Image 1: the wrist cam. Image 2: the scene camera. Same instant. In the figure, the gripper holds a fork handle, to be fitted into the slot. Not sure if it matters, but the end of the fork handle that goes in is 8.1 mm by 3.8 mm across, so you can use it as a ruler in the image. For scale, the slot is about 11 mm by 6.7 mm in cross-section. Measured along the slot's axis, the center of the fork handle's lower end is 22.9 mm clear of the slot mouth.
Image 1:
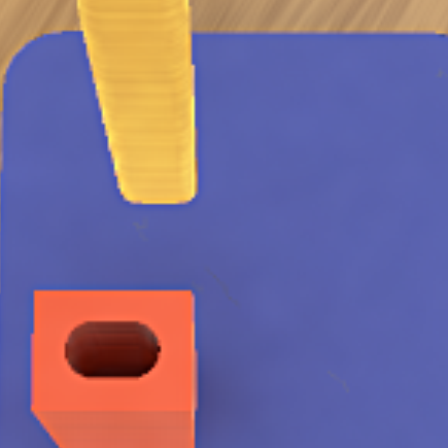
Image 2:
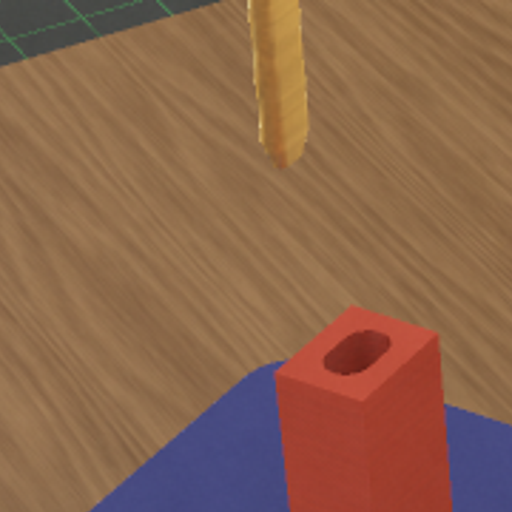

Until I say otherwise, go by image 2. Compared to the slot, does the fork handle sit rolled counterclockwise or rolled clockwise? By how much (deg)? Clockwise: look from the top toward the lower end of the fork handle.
0°
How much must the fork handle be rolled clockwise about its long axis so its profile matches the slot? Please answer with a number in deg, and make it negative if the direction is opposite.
0
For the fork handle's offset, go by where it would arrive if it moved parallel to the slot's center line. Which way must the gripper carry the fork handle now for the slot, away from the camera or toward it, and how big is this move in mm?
Toward the camera, 13 mm.
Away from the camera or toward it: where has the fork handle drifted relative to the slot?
Away from it
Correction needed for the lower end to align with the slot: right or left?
Right
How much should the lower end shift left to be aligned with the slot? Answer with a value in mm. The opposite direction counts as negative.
-7
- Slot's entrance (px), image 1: (112, 349)
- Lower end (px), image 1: (159, 193)
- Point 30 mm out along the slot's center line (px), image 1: (96, 302)
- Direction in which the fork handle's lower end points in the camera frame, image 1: [-0.01, 0.19, 0.98]
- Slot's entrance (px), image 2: (357, 352)
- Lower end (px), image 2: (287, 159)
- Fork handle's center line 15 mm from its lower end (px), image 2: (278, 60)
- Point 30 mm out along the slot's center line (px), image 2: (338, 158)
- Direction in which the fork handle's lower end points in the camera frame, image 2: [0.00, 0.76, 0.65]
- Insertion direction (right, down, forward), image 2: [0.01, 0.77, 0.64]
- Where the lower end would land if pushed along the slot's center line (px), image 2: (302, 304)
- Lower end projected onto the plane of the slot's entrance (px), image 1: (165, 239)
